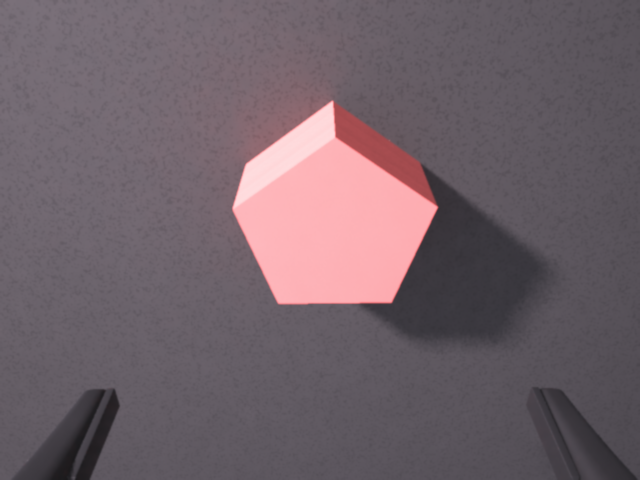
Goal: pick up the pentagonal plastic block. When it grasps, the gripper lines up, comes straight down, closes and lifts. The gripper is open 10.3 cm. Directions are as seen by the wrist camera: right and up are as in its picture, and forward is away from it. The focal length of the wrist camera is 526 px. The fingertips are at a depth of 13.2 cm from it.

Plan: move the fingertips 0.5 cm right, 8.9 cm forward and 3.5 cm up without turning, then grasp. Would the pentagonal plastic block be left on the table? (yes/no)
no

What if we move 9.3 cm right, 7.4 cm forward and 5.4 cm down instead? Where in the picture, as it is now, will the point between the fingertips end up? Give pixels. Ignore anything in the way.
[558, 477]

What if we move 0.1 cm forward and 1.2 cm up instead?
[322, 345]
